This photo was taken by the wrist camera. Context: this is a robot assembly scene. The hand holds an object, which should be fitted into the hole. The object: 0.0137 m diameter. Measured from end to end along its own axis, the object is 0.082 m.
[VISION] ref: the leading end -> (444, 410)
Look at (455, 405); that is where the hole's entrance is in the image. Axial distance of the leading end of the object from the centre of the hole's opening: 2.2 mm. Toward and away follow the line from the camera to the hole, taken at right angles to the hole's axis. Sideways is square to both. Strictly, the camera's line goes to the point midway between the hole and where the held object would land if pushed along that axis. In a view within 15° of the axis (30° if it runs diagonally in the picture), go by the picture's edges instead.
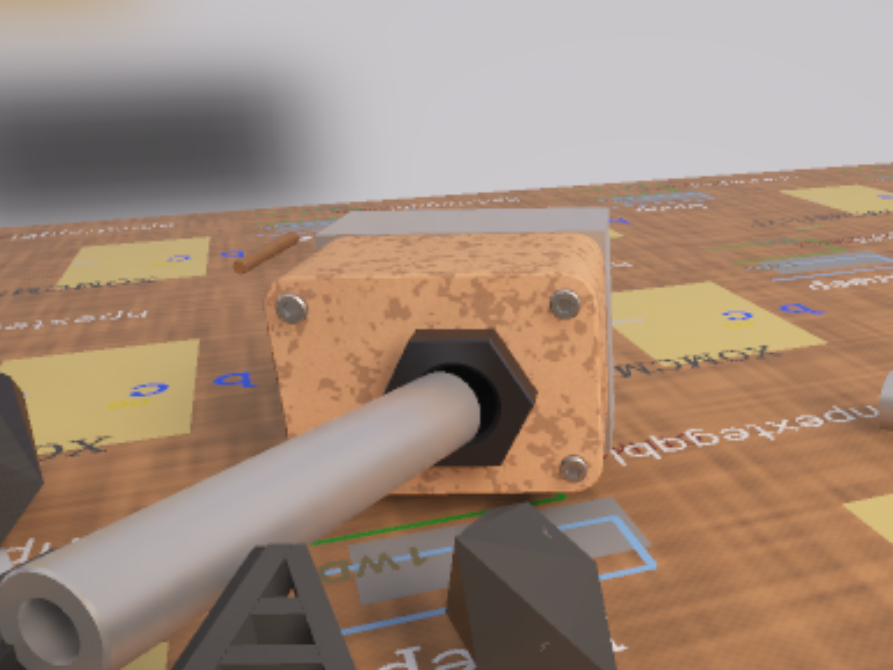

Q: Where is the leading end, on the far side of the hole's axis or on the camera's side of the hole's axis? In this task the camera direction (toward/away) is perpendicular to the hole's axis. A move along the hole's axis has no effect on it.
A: far side

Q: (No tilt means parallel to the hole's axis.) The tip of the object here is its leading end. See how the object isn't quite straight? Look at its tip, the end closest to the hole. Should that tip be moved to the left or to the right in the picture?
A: Left

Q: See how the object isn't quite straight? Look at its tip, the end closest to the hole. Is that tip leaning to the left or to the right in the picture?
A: Right
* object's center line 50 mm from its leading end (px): (260, 513)
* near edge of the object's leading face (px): (459, 378)
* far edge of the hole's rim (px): (439, 438)
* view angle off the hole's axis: 23.5 deg
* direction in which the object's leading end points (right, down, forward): [0.29, -0.32, 0.90]
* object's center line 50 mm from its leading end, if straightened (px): (373, 552)
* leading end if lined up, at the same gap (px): (453, 410)
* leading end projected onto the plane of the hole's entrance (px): (446, 405)
